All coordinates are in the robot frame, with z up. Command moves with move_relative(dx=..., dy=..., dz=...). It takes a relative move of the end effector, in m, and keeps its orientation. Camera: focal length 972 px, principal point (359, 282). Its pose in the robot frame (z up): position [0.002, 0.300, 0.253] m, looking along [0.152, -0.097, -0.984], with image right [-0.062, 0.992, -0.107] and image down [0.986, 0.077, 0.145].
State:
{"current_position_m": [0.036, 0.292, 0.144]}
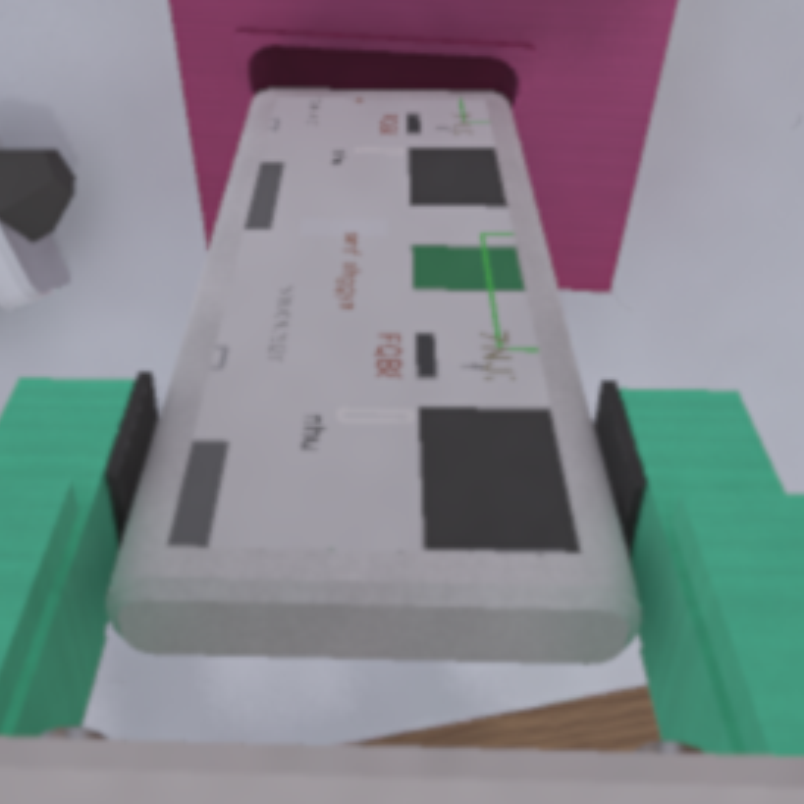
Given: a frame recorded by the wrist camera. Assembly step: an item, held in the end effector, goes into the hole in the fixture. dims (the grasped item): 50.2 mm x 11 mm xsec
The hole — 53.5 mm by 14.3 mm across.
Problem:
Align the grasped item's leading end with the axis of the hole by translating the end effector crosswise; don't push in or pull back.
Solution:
move_relative(dx=-0.002, dy=-0.001, dz=0.001)
